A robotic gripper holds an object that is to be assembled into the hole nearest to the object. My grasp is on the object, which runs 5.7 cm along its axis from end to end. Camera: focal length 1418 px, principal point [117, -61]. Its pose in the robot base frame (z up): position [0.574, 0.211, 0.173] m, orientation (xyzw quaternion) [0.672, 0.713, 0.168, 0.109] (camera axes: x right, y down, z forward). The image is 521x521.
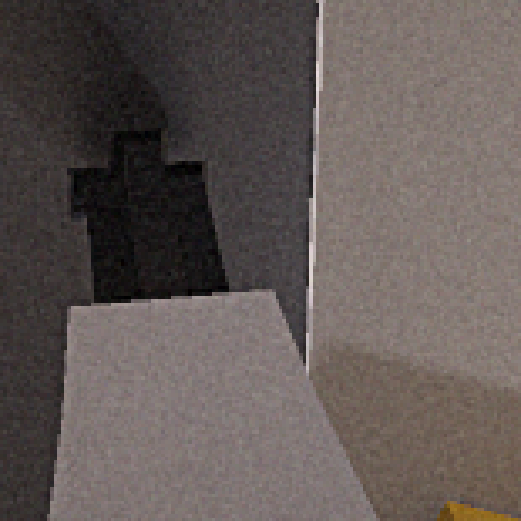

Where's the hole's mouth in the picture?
[138, 190]
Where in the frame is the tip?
[144, 193]
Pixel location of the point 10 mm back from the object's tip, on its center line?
[152, 244]
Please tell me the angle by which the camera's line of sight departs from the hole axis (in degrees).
33°
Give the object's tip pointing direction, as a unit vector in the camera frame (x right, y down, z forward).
[-0.07, -0.39, 0.92]
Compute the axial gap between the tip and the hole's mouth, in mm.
5.8 mm
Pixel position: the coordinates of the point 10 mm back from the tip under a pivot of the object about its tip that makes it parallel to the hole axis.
[152, 243]
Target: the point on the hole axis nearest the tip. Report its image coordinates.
[142, 217]
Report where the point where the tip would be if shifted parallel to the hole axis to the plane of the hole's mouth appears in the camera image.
[139, 166]
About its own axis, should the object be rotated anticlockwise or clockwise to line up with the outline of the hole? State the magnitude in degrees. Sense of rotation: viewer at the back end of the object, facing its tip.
clockwise, 2°
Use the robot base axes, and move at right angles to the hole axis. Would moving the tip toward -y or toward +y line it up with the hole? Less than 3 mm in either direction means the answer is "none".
none
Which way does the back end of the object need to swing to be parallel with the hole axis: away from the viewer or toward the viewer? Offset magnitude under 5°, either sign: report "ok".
ok
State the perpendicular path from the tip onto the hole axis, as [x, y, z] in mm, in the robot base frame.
[3.3, 0.1, 0.0]
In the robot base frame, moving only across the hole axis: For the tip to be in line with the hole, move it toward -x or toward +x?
+x
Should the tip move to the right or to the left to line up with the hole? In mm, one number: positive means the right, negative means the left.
-0.6
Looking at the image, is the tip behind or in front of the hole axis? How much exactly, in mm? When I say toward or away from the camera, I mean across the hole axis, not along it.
in front, 3.3 mm
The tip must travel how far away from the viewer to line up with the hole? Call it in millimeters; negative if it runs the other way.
3.3
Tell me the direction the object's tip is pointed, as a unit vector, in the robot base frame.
[-0.01, 0.00, -1.00]
